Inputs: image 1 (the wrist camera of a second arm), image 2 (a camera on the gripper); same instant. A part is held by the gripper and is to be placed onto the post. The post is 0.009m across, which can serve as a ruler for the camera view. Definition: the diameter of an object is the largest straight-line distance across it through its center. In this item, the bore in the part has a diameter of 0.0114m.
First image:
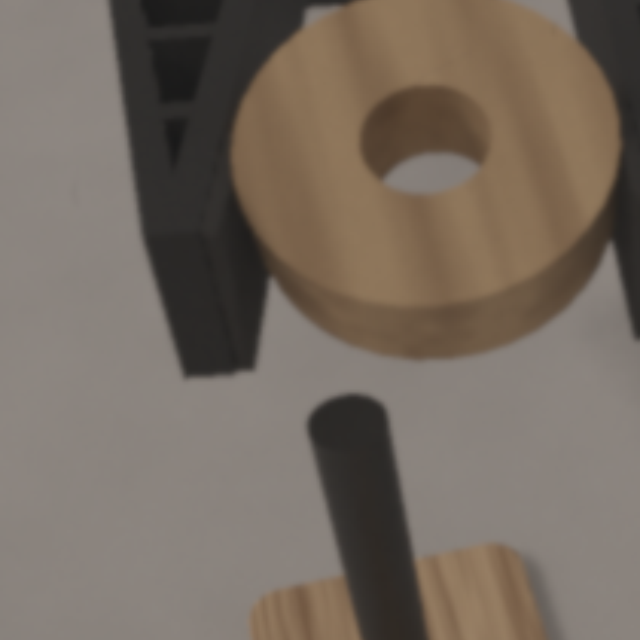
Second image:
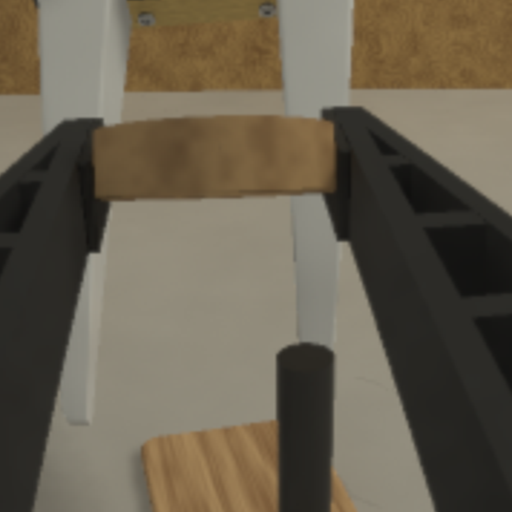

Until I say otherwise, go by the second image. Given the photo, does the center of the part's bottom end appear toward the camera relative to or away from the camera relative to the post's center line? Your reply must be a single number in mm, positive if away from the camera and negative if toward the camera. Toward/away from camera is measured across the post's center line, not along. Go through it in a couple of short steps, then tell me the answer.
The second image: bottom at (215, 196), post at (305, 356)
The first image: bottom at (436, 203), post at (347, 421)
Let g be the gap along the axis, d the offset away from the second image's camera, and s the offset to the right in the second image
s ≈ -12.4 mm
In the second image it looks 22.0 mm out along the axis: 0.87 g + 0.5 d + 0.03 s = 22.0
In the first image it looks 18.0 mm out along the axis: 0.73 g - 0.66 d + 0.15 s = 18.0
Solving: g = 26.3 mm, d = -1.0 mm
Answer: -1.0
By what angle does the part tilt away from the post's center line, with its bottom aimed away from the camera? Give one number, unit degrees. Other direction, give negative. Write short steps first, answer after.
If it were straight, the part would be seen about 71° from end-on
It's seen about 91° from end-on
Its back end leans 91 - 71 = 20° away from the camera, so its bottom points toward the camera
Answer: -20
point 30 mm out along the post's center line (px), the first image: (294, 181)
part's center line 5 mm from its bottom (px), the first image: (430, 169)
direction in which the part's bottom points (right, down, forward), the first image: [0.02, 0.36, 0.93]
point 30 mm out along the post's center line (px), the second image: (304, 166)
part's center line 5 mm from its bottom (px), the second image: (214, 160)
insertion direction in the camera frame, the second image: [0.04, 0.96, 0.27]
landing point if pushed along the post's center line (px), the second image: (223, 362)
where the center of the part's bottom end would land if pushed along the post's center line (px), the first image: (461, 410)
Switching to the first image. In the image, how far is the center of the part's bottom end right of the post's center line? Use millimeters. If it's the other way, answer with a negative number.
+12.4
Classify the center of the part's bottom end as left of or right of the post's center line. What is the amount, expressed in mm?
right, 12.4 mm
